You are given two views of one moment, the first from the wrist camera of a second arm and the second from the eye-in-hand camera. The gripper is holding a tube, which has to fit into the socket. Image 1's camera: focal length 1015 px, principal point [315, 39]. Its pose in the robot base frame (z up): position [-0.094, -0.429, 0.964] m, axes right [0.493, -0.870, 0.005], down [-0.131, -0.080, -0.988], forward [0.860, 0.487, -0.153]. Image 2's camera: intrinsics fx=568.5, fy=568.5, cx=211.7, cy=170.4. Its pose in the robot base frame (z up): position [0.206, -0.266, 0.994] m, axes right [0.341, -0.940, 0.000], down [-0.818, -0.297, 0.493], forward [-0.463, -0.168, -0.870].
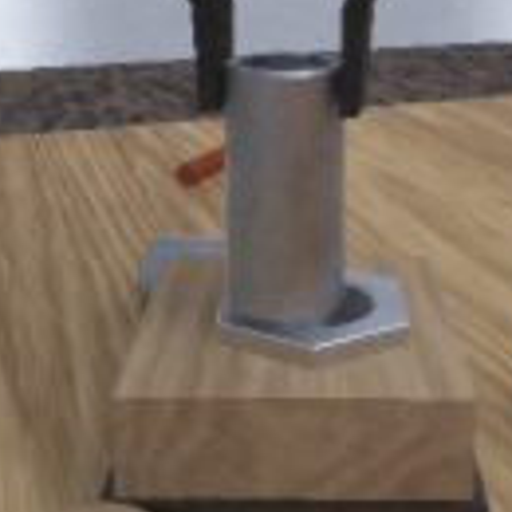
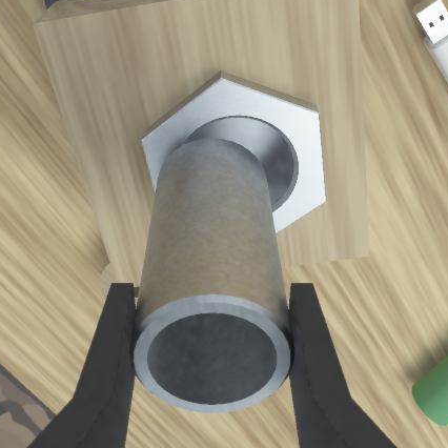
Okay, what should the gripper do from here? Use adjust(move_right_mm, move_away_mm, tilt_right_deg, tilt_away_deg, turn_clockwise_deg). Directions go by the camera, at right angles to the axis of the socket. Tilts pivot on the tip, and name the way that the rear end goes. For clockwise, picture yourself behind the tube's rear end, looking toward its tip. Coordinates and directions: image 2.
adjust(7.2, -3.6, 0, 0, 0)
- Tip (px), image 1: [284, 295]
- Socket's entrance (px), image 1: [313, 299]
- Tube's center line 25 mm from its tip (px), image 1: [284, 206]
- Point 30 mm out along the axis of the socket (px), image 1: [313, 192]
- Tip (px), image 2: [212, 187]
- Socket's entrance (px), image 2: [236, 172]
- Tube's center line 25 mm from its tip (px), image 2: [212, 239]
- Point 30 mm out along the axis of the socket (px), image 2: [241, 233]
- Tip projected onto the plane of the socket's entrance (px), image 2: [212, 183]
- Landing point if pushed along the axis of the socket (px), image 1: [284, 303]

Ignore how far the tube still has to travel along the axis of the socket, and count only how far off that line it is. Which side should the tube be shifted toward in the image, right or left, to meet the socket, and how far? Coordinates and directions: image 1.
Right, 8 mm
